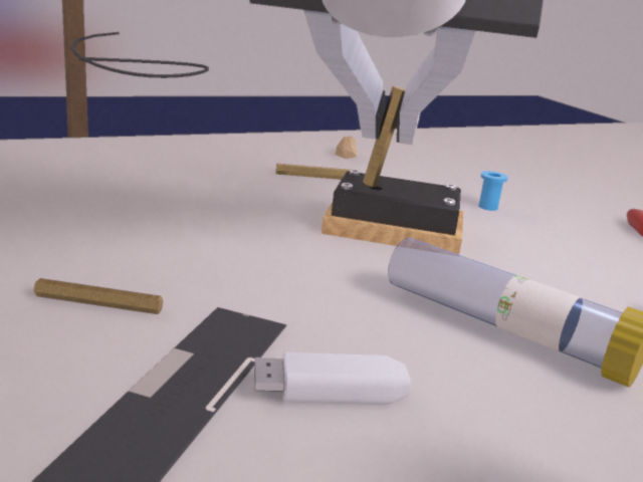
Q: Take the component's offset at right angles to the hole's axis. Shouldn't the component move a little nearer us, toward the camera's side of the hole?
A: No
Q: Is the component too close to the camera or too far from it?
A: Too close
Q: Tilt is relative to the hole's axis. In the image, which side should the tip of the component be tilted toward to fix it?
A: Right
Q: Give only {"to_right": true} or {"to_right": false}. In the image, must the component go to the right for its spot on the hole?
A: {"to_right": true}
